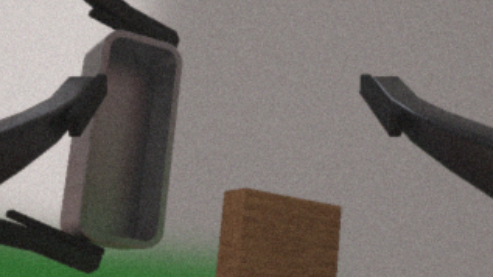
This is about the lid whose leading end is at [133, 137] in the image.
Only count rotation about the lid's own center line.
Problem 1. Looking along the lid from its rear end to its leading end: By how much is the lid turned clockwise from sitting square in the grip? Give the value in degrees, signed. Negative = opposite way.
13
